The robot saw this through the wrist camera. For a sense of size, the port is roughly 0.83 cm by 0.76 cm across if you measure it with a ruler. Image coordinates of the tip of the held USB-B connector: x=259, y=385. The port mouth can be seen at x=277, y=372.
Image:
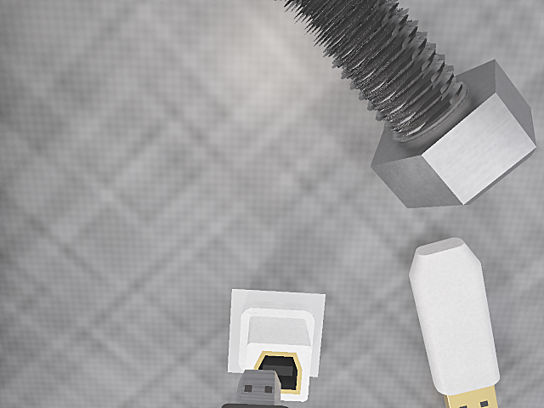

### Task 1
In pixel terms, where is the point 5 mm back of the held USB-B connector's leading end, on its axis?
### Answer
x=258, y=404
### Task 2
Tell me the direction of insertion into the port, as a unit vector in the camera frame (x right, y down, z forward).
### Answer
[-0.02, -0.18, 0.98]
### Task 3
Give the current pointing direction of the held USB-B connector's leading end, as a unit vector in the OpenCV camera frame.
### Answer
[0.03, -0.24, 0.97]
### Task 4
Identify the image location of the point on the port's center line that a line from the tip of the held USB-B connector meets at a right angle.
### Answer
x=279, y=400
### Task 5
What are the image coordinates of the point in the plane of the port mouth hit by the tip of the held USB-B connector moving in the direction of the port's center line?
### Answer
x=260, y=359
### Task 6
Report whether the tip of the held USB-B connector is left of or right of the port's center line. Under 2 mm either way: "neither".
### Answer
Left
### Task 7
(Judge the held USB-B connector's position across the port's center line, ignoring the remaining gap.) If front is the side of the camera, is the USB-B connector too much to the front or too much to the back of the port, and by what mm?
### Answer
Too much to the front, 3 mm.
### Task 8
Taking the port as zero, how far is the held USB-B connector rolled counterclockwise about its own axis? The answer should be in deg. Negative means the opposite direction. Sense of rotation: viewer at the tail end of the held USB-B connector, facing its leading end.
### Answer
2
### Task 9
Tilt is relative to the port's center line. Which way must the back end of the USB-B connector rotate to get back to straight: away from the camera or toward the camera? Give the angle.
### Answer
Toward the camera, 4°
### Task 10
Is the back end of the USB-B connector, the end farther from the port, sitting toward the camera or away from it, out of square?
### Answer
Away from it
